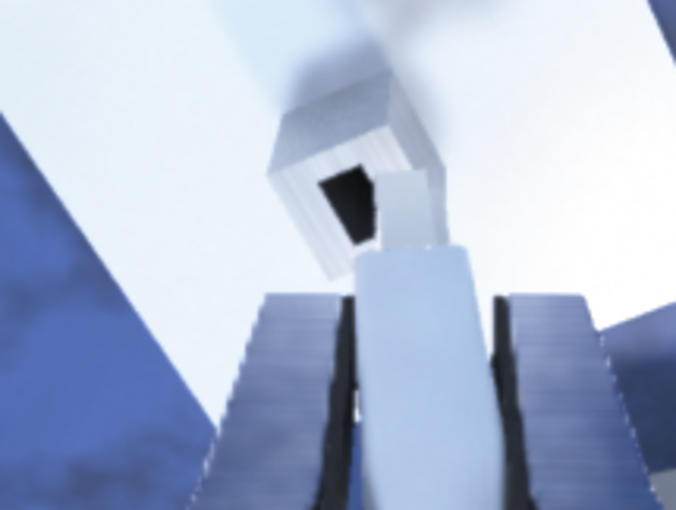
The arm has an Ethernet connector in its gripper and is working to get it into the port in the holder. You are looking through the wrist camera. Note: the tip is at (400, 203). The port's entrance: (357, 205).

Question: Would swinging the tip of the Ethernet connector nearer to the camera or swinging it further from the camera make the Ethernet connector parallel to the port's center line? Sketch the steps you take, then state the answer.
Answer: Tip at (400, 203)
30 mm back along its center line: (424, 409)
If it were straight, that would be at (393, 379)
The difference has a component of 31.9 px further from the camera
At about 7.71 px/mm, that's 31.9 / 7.71 = 4.1 mm
Its rear end leans asin(4.1 / 30) = 8° that way, so its tip points nearer to the camera
Answer: Further

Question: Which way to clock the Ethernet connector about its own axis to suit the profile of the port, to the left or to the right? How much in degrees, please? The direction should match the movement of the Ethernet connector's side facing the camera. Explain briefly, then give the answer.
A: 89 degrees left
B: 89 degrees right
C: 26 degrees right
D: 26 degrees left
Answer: Across its tip, its midline runs from (366, 205) to (432, 201)
Matched to the port, that would run from (370, 216) to (429, 190)
So it's rolled about 26° to the right
Answer: D

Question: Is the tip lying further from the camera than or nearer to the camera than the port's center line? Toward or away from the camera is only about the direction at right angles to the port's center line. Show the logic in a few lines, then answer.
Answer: Tip at (400, 203), port at (357, 205)
Gap along the axis ≈ 12.5 mm
Pushed straight in, it lands at (402, 151)
Its miss has a component of 57.4 px nearer to the camera
Scale that way ≈ 5.93 px/mm
Offset = 57.4 / 5.93 = 9.7 mm
Answer: Nearer

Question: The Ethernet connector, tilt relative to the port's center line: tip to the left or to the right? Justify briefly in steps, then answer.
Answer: Tip at (400, 203)
30 mm back along its center line: (424, 409)
If it were straight, that would be at (393, 379)
The difference has a component of 34.0 px to the right
At about 9.6 px/mm, that's 34.0 / 9.6 = 3.5 mm
Its rear end leans asin(3.5 / 30) = 7° that way, so its tip points to the left
Answer: Left

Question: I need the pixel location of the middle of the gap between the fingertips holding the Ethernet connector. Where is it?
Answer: (424, 337)

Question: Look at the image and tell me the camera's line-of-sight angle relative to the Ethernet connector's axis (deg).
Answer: 44 degrees

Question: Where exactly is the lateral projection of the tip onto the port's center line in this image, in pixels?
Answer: (351, 261)
